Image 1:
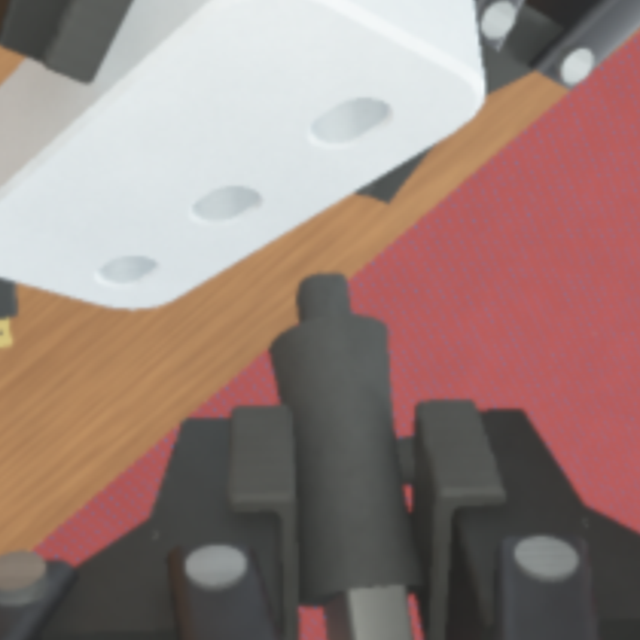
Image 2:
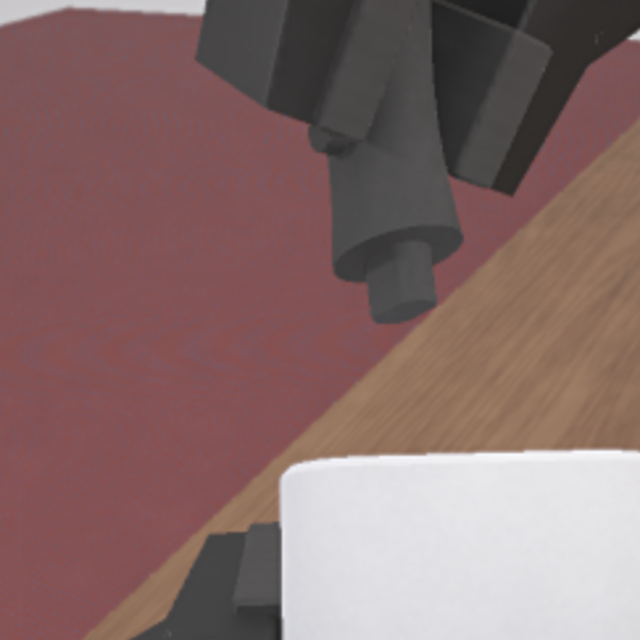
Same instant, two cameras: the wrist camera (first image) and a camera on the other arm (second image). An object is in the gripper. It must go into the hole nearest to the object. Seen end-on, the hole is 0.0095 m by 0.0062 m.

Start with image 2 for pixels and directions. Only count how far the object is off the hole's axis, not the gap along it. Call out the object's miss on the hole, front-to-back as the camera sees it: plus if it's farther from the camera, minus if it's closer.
+5.1 mm
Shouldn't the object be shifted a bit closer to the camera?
Yes
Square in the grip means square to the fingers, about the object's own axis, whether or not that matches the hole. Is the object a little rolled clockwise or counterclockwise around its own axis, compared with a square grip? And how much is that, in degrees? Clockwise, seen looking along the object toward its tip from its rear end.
clockwise, 6°
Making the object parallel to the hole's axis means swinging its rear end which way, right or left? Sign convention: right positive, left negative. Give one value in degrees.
+6
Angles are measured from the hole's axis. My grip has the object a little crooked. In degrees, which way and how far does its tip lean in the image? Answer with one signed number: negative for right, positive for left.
-6°
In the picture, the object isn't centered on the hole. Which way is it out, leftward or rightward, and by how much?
Rightward, 0.7 mm
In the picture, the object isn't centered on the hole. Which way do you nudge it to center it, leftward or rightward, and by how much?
Leftward, 0.7 mm
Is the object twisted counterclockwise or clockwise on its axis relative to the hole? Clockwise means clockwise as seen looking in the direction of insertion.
counterclockwise
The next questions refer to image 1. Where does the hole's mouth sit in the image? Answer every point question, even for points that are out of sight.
(349, 124)
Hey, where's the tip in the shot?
(320, 286)
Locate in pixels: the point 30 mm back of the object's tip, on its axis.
(359, 578)
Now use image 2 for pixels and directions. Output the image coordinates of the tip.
(404, 313)
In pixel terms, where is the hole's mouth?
(401, 474)
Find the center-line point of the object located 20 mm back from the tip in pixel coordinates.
(380, 131)
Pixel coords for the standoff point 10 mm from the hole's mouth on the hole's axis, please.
(398, 373)
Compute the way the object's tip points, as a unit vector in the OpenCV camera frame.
[0.12, 0.99, -0.11]
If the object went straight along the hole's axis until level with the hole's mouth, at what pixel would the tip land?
(408, 480)
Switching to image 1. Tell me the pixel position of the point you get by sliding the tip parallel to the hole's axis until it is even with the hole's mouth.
(312, 143)
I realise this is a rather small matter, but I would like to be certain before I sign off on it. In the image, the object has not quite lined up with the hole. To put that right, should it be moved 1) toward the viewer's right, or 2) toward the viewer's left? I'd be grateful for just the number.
1
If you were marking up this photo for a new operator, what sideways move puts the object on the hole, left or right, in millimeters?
Right, 4.2 mm
